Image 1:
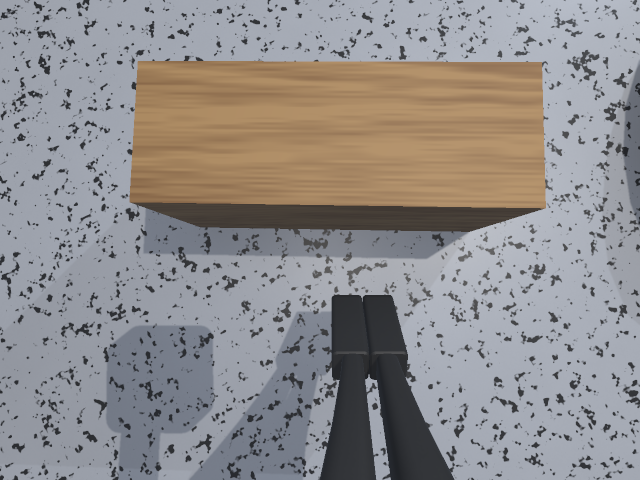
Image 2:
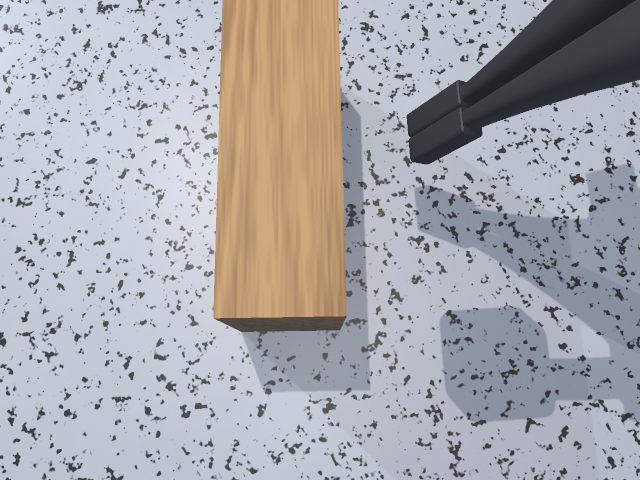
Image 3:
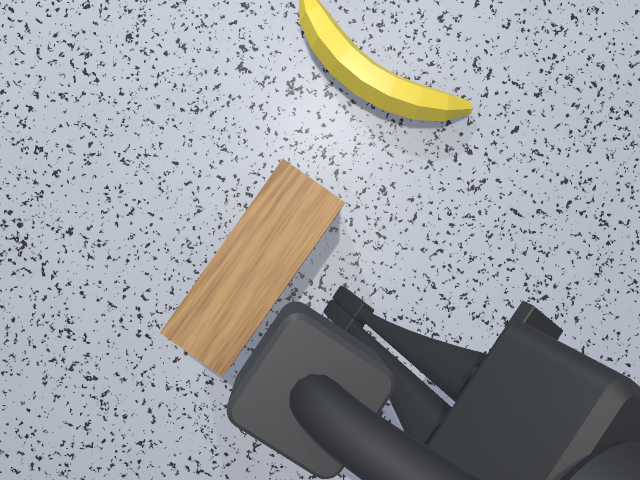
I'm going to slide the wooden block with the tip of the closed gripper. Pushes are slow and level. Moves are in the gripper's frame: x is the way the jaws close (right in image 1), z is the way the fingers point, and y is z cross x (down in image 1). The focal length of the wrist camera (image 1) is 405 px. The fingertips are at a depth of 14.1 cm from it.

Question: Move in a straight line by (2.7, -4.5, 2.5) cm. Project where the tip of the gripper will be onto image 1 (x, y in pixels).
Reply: (435, 160)

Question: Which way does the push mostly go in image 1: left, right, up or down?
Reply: up

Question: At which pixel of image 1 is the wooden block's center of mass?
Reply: (334, 162)

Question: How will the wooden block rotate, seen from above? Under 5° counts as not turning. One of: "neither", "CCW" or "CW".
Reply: CCW

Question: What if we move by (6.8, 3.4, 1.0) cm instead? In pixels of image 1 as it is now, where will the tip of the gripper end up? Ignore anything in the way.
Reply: (529, 363)

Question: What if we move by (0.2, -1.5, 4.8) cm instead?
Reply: (358, 217)

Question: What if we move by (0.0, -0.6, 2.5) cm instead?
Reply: (357, 259)

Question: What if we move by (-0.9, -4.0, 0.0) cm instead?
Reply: (335, 197)

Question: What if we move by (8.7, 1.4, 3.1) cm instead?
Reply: (561, 294)

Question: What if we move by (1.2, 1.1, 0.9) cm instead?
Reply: (391, 316)
